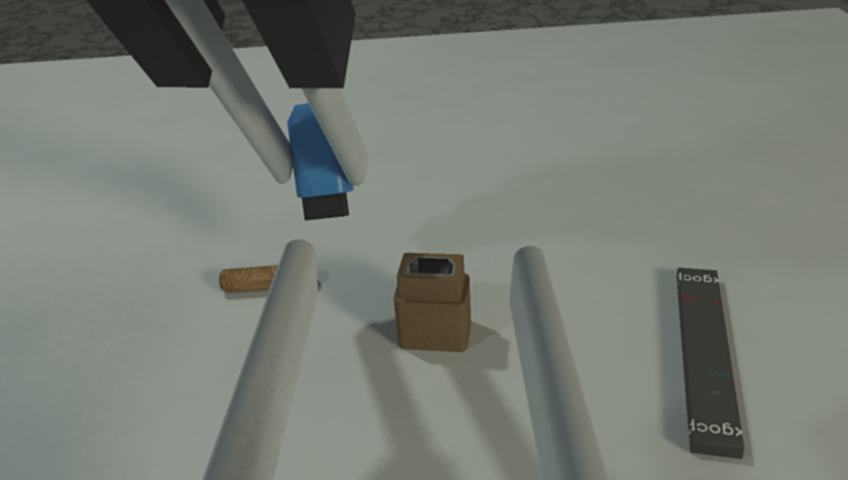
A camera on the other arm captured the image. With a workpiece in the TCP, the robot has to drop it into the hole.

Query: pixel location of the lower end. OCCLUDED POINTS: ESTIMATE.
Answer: (328, 217)
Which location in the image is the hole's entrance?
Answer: (430, 265)
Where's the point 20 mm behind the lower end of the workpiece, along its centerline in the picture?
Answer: (322, 167)
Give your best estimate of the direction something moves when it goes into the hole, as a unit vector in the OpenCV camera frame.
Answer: [0.06, 0.84, 0.54]
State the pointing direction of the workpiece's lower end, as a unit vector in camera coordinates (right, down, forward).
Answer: [0.12, 0.99, 0.09]
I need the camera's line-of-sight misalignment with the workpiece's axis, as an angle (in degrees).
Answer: 87
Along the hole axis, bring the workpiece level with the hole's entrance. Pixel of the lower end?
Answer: (333, 248)
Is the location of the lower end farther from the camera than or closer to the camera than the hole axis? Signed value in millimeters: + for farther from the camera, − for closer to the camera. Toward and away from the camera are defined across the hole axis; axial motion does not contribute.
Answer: +19.9
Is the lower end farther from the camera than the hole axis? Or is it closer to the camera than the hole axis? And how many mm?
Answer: 19.9 mm farther
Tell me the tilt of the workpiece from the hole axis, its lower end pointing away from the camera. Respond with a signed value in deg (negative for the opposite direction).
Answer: -28
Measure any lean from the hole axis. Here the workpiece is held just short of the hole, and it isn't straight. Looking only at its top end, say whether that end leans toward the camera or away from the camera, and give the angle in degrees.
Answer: Away from the camera, 28°
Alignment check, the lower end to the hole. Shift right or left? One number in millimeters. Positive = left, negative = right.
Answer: -37.6
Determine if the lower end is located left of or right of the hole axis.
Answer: Left
